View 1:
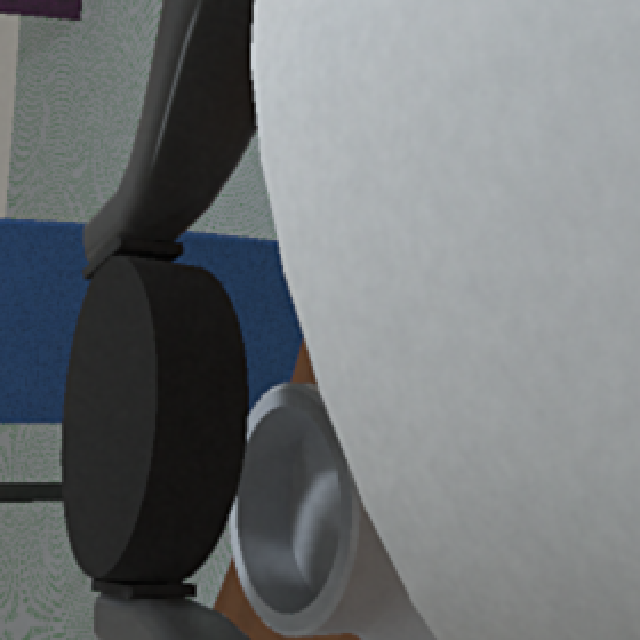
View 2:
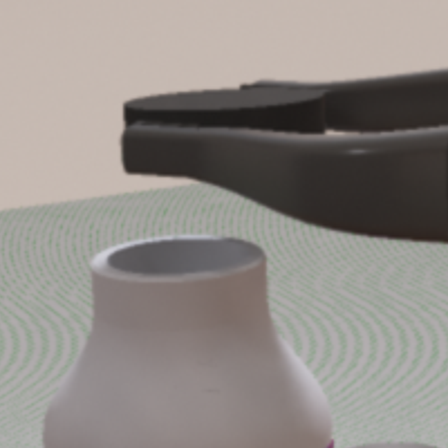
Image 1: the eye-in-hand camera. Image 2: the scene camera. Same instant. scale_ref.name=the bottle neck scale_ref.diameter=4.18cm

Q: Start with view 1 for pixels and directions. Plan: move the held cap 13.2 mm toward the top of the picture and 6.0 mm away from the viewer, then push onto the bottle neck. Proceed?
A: No. That move goes the wrong way. Tilt the held cap's tail end 4 deg toward the bottom of the picture and 3 deg toward the viewer, pivoting on its leading end. Move the held cap 13.2 mm toward the bottom of the picture and 6.0 mm away from the viewer. Then guide it straight on.
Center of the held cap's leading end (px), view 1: (180, 424)
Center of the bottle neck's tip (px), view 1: (283, 509)
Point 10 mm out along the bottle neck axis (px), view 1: (232, 510)
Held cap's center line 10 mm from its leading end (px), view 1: (118, 418)
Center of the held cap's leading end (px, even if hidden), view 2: (225, 153)
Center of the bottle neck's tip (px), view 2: (177, 256)
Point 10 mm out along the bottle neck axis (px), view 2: (175, 214)
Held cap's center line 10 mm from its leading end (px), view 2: (223, 110)
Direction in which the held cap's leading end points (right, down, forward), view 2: [0.05, 0.96, 0.29]
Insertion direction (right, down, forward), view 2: [0.06, 0.93, 0.37]
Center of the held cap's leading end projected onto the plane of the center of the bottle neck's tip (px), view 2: (229, 245)
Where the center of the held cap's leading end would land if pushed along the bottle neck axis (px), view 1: (302, 427)
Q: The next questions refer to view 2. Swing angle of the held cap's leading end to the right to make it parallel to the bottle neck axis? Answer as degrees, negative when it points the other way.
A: 0
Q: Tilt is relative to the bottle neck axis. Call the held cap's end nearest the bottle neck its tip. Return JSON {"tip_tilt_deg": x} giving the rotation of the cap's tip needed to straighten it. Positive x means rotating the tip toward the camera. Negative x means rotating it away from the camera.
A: {"tip_tilt_deg": -5}
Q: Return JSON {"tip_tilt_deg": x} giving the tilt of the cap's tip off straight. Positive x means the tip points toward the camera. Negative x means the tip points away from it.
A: {"tip_tilt_deg": 5}
